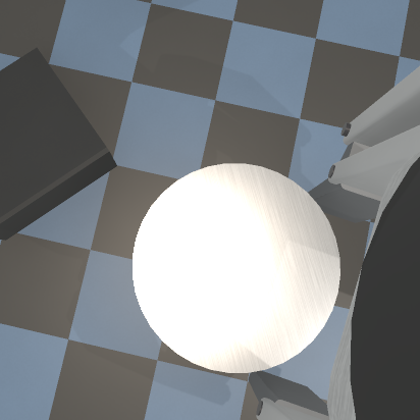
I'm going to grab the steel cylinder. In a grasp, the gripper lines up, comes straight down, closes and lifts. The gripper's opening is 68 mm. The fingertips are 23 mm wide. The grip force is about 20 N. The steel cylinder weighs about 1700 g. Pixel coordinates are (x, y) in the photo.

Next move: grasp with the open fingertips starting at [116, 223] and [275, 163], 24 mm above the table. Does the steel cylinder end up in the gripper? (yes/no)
no
